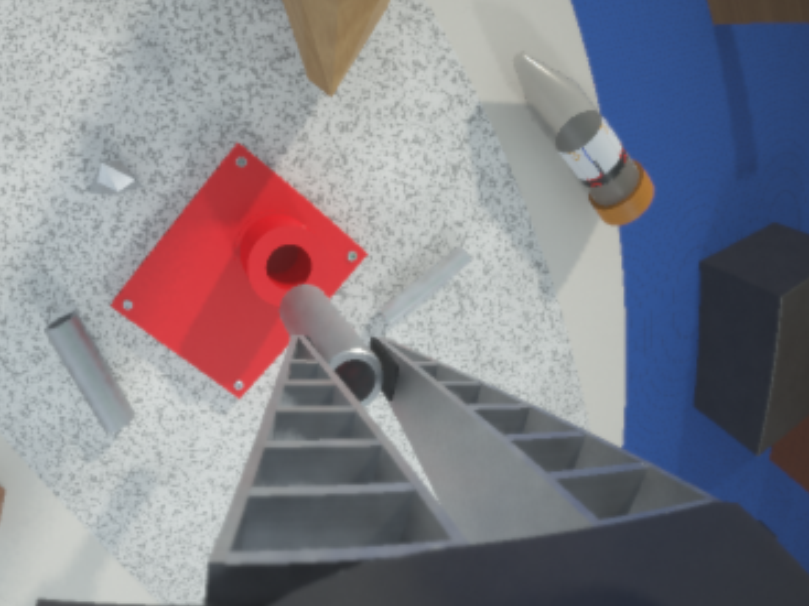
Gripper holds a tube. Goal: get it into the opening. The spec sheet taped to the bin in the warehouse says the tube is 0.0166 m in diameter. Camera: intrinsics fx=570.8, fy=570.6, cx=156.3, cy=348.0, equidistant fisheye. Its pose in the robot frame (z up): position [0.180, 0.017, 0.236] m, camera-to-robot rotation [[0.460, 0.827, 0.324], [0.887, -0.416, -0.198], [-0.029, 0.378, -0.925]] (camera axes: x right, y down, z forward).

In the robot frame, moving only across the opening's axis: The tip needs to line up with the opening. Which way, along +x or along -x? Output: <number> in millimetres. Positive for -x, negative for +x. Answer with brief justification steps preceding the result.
Move right ≈ 0.3 mm, along [0.46, 0.89, 0.00]
Move down in the image ≈ -6.4 mm, along [0.89, -0.46, 0.00]
x: 0.3 × 0.46 + -6.4 × 0.89 = -5.6 mm
Answer: +5.6
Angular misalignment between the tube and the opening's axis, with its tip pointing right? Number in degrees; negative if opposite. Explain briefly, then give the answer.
Tip at [304, 309]
50 mm back along its center line: [347, 374]
If it were straight, that would be at [347, 374]
The difference has a component of 0.0 px right
At about 3.88 px/mm, that's 0.0 / 3.88 = 0.0 mm
Its rear end leans asin(0.0 / 50) = 0° that way
Answer: 0
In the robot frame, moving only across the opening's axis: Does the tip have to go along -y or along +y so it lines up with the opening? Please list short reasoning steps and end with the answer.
Move right ≈ 0.3 mm, along [0.46, 0.89, 0.00]
Move down in the image ≈ -6.4 mm, along [0.89, -0.46, 0.00]
y: 0.3 × 0.89 + -6.4 × -0.46 = 3.2 mm
Answer: +y
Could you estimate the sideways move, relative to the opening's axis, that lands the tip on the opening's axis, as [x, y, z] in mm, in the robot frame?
[-5.5, 3.2, 0.0]
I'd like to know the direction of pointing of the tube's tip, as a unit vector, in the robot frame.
[0.00, 0.00, -1.00]
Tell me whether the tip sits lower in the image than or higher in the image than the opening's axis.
lower
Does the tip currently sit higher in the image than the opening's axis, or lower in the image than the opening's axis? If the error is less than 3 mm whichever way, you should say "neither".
lower
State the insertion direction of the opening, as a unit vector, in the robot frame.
[0.00, 0.00, -1.00]
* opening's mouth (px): [289, 267]
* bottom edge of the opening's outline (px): [287, 289]
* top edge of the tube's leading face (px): [306, 284]
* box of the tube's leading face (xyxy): [279, 284, 328, 333]
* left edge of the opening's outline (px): [266, 266]
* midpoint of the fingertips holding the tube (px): [337, 352]
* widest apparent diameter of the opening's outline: 47 px
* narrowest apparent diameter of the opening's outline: 45 px
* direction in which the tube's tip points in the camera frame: [0.03, -0.38, 0.93]
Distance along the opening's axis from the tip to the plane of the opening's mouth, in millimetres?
Hard to tell from this far: about 27 to 49 mm. A closer look would help.
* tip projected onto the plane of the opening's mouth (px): [287, 283]
